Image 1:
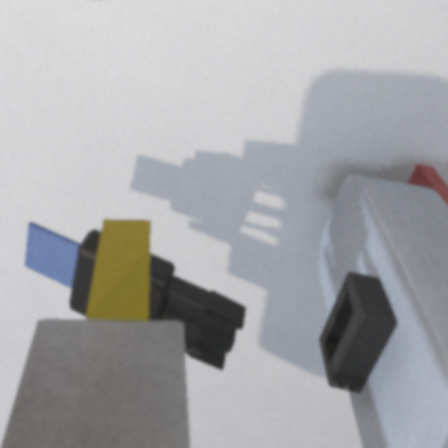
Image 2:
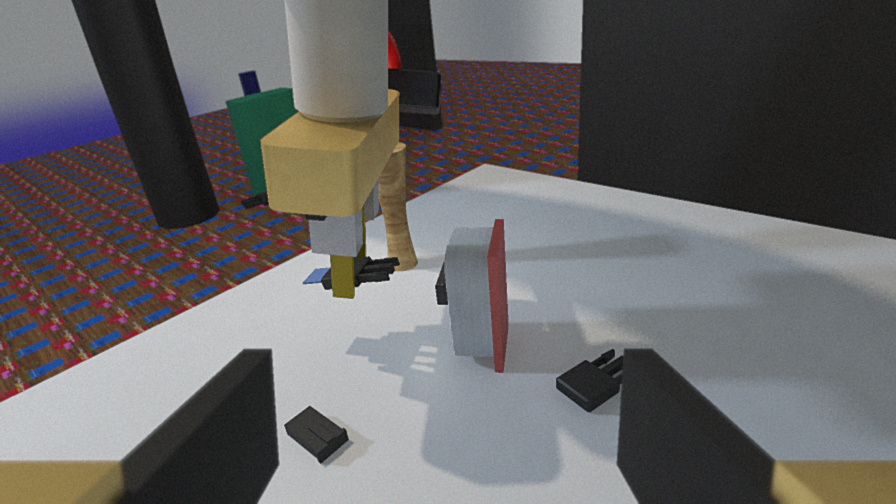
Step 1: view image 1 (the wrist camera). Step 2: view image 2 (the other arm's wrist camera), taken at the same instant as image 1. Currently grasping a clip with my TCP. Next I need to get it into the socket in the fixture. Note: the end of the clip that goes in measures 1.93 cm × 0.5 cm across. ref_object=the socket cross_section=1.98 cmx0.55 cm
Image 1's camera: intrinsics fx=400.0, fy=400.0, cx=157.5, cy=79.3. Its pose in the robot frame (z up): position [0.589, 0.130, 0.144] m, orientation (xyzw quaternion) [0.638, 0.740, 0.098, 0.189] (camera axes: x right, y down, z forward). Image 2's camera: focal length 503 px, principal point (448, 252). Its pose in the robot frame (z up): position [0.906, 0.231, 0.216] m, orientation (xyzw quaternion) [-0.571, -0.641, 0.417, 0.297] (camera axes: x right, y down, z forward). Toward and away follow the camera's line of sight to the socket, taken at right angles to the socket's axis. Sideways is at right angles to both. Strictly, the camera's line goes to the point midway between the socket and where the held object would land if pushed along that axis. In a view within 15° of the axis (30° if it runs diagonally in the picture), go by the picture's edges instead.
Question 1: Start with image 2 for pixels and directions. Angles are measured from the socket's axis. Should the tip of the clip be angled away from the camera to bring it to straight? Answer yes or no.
yes

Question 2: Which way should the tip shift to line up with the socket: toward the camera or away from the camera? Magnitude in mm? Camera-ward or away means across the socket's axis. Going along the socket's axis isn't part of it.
away, 4.6 mm

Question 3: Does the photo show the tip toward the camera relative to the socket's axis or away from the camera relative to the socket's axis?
toward

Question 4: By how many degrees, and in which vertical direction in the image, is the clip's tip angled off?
5° up

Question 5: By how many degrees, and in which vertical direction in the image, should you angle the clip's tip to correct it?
5° down

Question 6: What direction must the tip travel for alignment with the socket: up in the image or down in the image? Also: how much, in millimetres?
down, 7.2 mm

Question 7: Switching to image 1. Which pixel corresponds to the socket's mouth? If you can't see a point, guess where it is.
(338, 328)

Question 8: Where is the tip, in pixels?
(234, 339)

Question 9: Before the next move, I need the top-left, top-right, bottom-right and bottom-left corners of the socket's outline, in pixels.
(347, 290), (354, 311), (329, 365), (324, 343)

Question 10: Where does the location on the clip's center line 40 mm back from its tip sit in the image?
(80, 268)

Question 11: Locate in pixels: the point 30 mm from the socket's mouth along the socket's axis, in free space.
(215, 301)

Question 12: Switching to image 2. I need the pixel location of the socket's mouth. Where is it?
(440, 282)

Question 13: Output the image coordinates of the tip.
(393, 268)

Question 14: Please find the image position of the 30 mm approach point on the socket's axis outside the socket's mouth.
(387, 281)

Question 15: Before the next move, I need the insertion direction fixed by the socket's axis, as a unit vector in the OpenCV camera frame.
[0.98, 0.00, -0.20]

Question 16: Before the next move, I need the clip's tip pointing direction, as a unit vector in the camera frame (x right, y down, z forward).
[0.93, -0.10, -0.35]

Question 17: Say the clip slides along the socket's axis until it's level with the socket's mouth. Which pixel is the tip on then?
(438, 268)

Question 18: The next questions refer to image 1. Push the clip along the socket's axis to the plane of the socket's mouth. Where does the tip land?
(347, 365)

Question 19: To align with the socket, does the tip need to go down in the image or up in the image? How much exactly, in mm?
up, 6.9 mm

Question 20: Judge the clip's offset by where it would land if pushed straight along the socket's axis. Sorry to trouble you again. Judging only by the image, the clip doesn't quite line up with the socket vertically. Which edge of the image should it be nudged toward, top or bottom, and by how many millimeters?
Top, 6.9 mm
